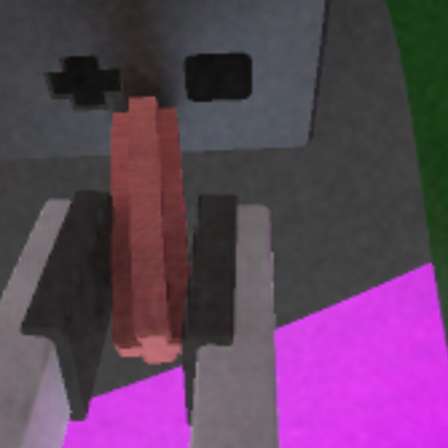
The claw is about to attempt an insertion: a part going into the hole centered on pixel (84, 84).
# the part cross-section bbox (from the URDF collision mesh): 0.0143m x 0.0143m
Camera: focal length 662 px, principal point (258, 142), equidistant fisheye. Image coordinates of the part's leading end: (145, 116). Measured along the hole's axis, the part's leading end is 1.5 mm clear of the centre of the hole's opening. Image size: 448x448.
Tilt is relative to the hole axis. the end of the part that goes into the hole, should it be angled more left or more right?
right
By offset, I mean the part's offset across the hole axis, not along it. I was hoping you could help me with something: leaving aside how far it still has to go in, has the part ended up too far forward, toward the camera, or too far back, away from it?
back
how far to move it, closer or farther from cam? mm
closer, 7.0 mm
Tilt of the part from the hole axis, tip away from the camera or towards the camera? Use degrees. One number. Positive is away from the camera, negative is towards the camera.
1
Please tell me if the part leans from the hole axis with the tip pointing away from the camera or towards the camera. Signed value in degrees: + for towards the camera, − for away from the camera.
-1
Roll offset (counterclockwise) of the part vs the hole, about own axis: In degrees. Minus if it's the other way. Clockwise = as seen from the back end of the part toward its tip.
0
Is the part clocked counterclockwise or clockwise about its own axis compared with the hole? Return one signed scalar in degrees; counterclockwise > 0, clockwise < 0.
0
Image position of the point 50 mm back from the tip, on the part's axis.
(154, 322)
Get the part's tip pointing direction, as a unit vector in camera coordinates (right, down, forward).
[-0.13, -0.77, 0.63]
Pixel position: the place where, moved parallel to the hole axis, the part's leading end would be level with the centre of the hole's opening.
(145, 111)
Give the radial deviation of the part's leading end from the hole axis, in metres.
0.0157 m
